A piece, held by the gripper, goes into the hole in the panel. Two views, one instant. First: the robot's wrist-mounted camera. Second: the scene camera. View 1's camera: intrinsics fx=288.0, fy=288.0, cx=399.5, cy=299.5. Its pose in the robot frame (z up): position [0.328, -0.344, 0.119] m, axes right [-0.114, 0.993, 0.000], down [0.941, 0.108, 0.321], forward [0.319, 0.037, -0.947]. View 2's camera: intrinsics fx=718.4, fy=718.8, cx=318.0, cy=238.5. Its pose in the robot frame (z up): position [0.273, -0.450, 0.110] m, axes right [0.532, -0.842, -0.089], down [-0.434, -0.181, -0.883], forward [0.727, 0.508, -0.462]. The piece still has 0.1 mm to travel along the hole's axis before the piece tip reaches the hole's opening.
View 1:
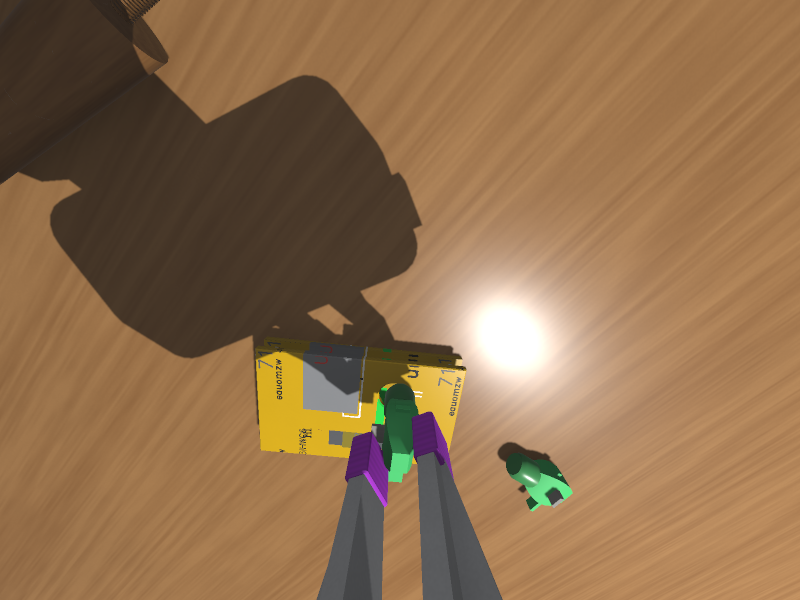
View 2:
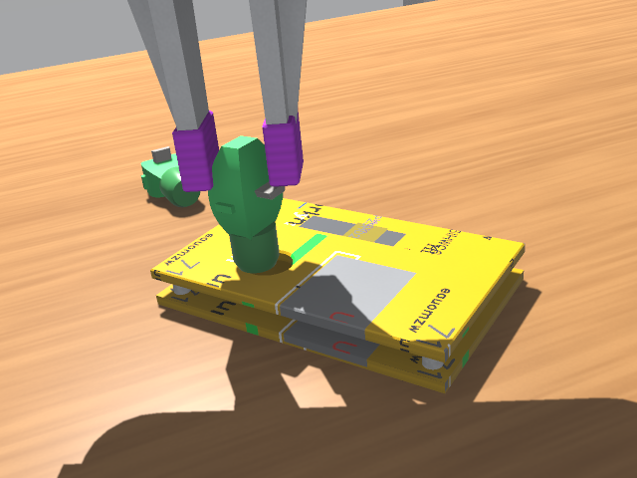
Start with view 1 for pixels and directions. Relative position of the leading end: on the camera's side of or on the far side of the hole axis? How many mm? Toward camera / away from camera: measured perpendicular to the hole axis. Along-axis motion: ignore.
Camera's side, 2.0 mm
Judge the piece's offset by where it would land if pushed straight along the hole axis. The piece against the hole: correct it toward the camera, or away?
away
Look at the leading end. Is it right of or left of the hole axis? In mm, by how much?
Right, 2.8 mm
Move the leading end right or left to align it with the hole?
Left
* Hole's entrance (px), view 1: (393, 396)
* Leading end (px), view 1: (399, 393)
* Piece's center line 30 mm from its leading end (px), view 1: (399, 448)
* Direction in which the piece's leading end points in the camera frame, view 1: [0.00, -0.32, 0.95]
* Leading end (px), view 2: (257, 263)
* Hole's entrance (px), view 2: (269, 262)
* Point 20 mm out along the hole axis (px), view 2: (260, 197)
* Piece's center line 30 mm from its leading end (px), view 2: (242, 164)
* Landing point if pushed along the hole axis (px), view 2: (257, 264)
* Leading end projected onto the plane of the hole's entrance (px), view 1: (399, 393)
